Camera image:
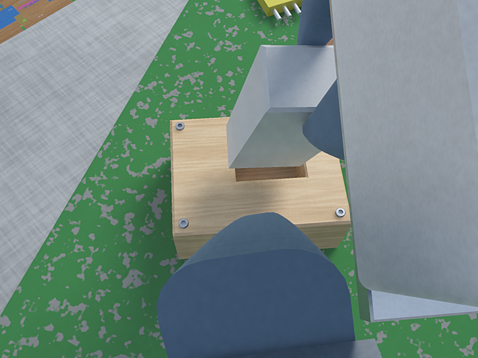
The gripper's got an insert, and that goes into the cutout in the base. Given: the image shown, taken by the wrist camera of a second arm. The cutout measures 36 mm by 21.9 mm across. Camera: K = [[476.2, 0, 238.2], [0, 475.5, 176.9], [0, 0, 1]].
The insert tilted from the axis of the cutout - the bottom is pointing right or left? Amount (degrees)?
Left, 9°

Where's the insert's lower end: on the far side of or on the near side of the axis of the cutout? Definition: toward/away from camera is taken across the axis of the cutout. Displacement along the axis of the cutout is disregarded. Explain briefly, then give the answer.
Bottom at (262, 146), cutout at (268, 159)
Gap along the axis ≈ 15.0 mm
Pushed straight in, it lands at (260, 161)
Its miss has a component of 2.9 px to the near side
Scale that way ≈ 1.68 px/mm
Offset = 2.9 / 1.68 = 1.7 mm
Answer: Near side

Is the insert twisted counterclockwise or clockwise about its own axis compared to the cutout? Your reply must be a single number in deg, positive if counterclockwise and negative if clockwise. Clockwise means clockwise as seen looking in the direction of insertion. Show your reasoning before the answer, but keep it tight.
Across its bottom, its midline runs from (229, 147) to (295, 145)
Matched to the cutout, that would run from (229, 147) to (295, 145)
So it's rolled about 0°
Answer: 0

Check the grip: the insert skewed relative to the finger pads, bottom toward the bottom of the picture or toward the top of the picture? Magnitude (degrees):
0°

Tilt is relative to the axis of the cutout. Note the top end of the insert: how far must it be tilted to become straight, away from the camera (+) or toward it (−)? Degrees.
16°
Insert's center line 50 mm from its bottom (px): (287, 117)
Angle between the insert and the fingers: 0°
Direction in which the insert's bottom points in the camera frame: [-0.14, 0.17, 0.98]
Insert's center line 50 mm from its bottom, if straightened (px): (271, 81)
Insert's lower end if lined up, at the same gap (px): (271, 144)
